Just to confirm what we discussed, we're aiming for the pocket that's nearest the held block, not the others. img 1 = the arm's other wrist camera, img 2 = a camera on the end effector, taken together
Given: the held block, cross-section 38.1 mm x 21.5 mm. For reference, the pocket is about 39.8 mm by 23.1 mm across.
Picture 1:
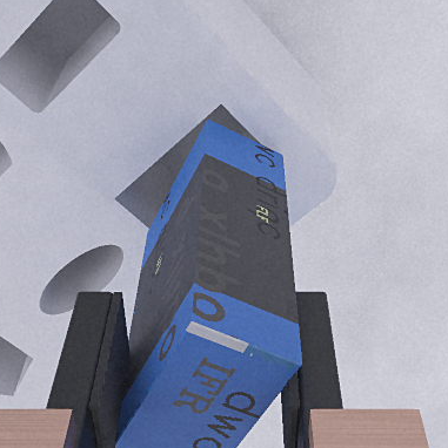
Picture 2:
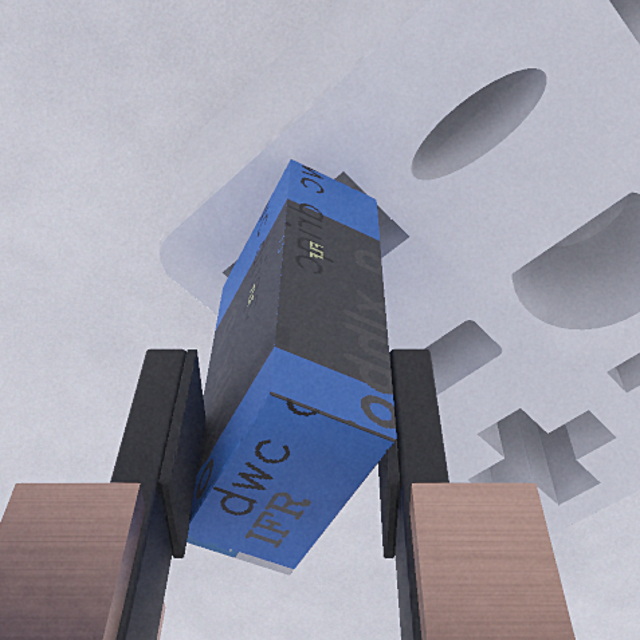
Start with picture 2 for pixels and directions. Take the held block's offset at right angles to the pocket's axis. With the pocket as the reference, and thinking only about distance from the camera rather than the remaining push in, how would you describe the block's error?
Closer to the camera than the target
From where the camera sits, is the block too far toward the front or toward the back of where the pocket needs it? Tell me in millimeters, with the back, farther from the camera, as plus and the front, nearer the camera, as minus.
-3.1 mm
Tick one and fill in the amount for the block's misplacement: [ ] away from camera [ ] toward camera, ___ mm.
Toward camera, 3.1 mm
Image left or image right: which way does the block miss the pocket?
Image left
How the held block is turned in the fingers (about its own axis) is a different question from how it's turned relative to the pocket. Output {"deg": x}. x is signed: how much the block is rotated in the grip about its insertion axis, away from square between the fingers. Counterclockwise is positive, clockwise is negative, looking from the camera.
{"deg": -28}
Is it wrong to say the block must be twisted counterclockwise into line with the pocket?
Yes
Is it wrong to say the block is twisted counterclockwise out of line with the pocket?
No
